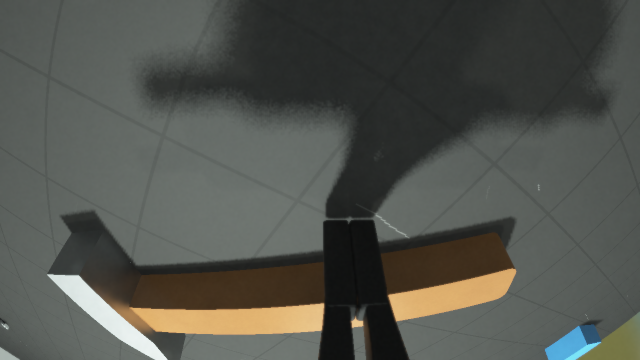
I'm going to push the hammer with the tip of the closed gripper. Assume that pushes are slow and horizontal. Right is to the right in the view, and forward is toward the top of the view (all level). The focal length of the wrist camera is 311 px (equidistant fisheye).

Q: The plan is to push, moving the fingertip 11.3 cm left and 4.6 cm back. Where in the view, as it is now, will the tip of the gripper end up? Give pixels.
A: (115, 285)

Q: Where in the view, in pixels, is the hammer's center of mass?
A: (138, 305)

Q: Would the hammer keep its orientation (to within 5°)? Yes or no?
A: No
